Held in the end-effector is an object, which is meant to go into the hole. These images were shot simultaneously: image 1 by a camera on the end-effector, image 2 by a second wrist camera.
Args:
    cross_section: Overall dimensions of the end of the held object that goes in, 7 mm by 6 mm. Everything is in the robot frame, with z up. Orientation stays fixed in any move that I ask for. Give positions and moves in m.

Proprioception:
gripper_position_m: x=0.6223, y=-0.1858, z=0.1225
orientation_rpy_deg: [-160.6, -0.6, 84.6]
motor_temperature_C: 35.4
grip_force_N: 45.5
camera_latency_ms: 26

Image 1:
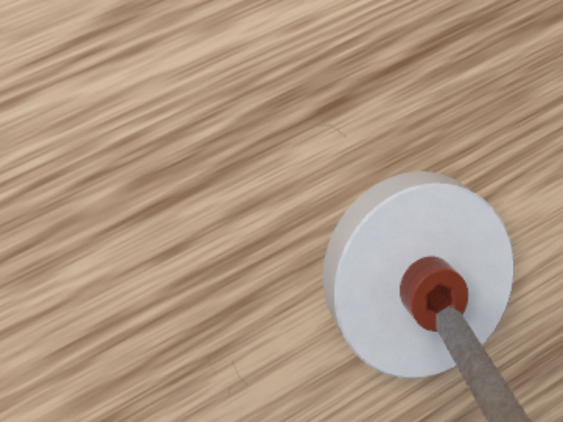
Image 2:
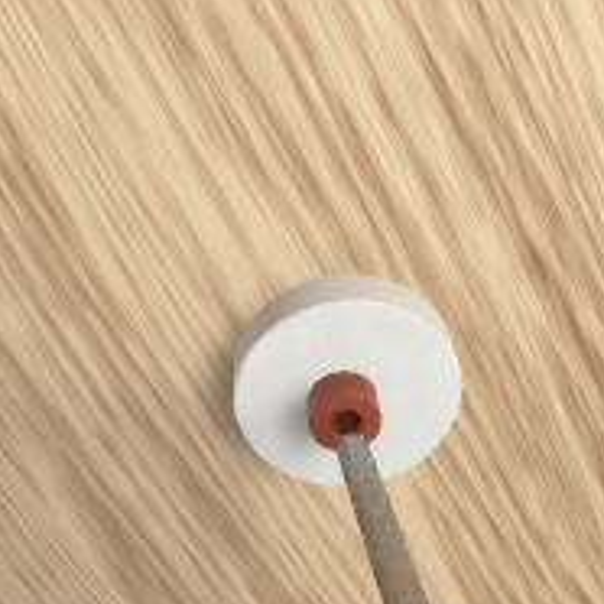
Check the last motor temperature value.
35.4 C
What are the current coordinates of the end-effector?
x=0.6223, y=-0.1858, z=0.1225
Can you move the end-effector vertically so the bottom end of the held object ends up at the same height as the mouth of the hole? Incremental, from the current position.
x=0.0000, y=0.0000, z=-0.0118
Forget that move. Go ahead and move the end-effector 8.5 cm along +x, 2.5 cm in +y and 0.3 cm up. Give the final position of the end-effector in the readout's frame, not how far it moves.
x=0.7073, y=-0.1608, z=0.1255
